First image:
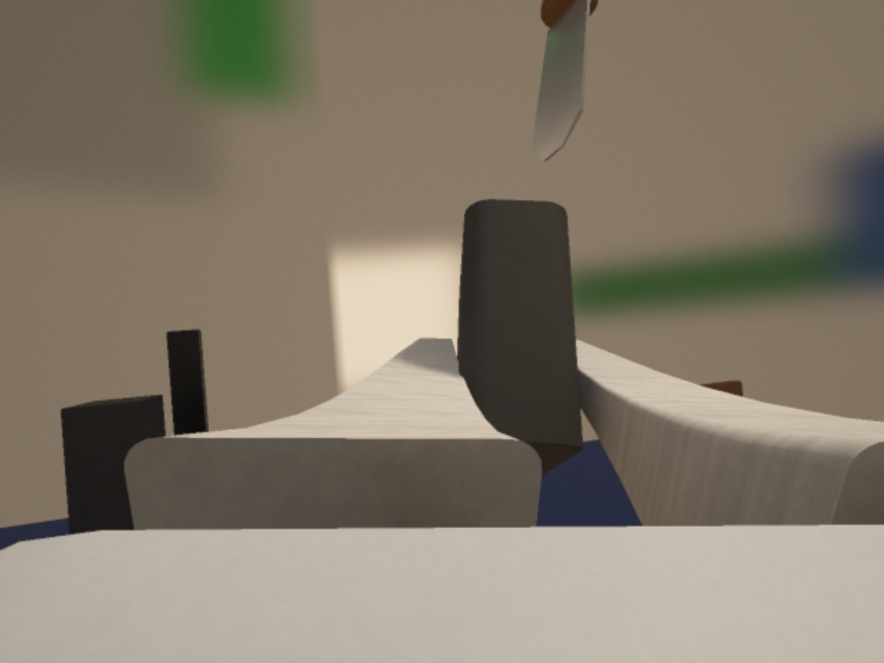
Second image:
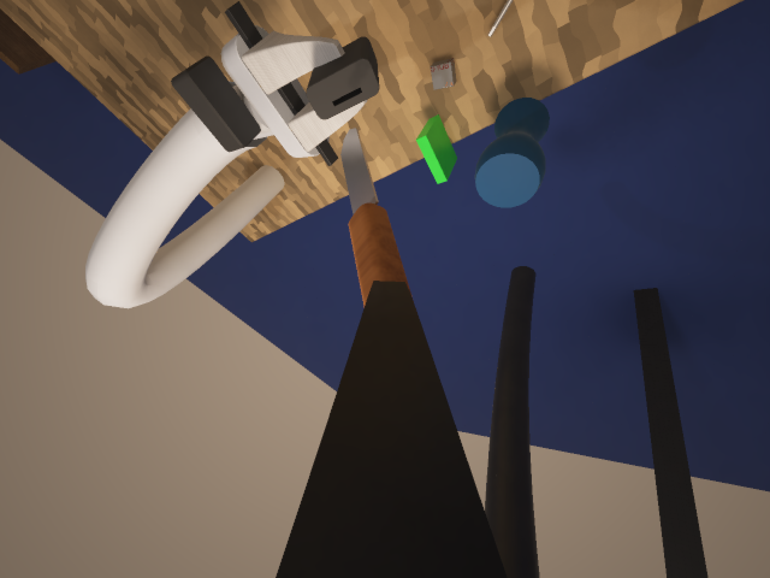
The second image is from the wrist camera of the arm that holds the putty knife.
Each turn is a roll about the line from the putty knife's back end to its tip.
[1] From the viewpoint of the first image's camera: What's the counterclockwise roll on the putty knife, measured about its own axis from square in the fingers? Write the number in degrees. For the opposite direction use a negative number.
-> 31

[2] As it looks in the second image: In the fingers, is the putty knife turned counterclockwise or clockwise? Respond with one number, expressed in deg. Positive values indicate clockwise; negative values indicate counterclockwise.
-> 31

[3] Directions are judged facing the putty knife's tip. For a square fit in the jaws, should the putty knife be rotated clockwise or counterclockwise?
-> Clockwise

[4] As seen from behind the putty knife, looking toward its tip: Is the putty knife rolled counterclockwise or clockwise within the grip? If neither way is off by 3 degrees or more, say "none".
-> Clockwise
